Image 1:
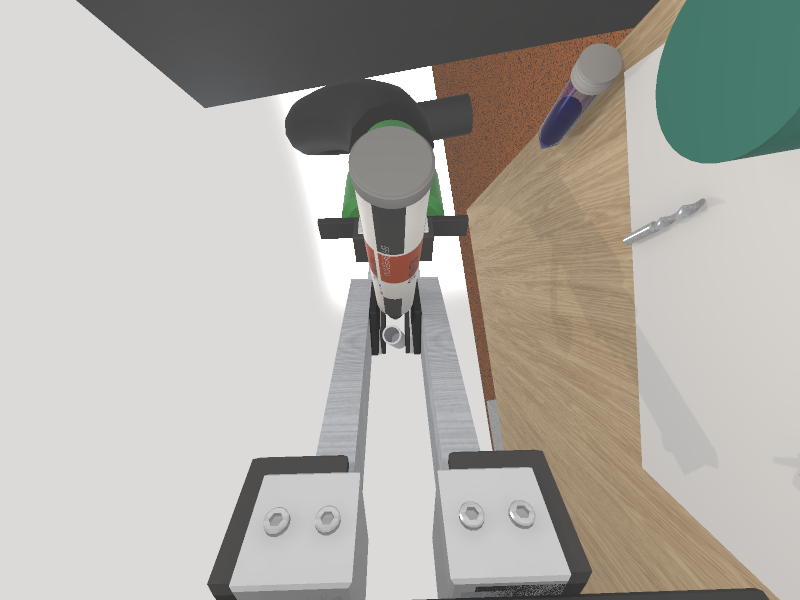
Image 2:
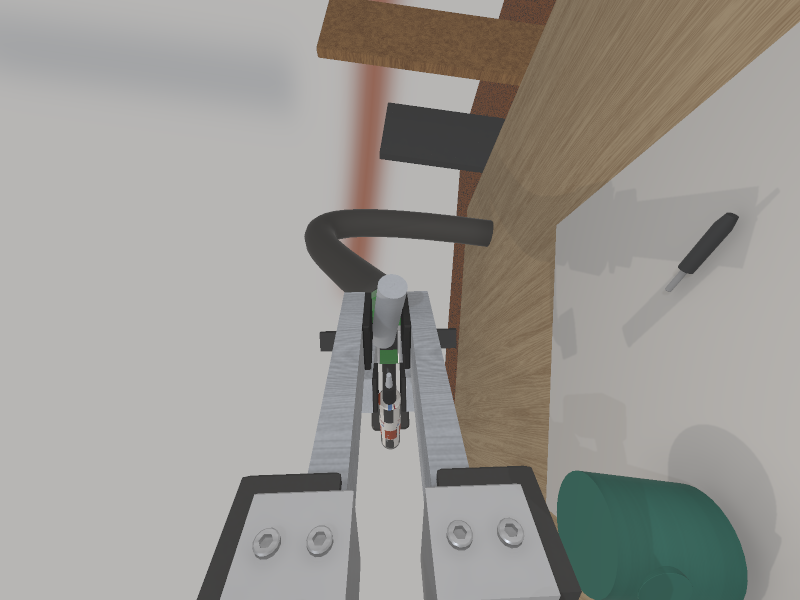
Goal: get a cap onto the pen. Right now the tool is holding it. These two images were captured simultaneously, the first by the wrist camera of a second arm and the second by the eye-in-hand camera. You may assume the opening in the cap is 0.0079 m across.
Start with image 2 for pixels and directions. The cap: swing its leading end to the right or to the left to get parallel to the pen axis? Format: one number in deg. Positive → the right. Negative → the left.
6

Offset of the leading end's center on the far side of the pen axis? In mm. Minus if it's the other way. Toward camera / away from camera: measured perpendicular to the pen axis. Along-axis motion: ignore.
2

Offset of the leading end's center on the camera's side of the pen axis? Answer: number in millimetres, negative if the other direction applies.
-2

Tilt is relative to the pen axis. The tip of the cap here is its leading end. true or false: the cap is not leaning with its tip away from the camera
false
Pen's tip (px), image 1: (395, 317)
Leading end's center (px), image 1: (391, 334)
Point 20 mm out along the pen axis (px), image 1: (395, 327)
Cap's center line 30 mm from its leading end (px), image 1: (398, 339)
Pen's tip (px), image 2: (388, 374)
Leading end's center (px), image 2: (382, 338)
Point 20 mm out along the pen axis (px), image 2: (388, 353)
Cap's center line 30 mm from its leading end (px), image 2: (390, 297)
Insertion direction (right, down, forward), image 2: [-0.01, 0.62, 0.78]
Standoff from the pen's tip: 30 mm
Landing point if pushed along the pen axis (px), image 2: (384, 372)
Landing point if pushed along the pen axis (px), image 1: (390, 321)

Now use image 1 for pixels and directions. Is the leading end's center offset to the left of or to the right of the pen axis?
Left

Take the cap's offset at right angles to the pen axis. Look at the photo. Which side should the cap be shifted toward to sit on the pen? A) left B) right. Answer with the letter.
B

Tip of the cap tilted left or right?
Left
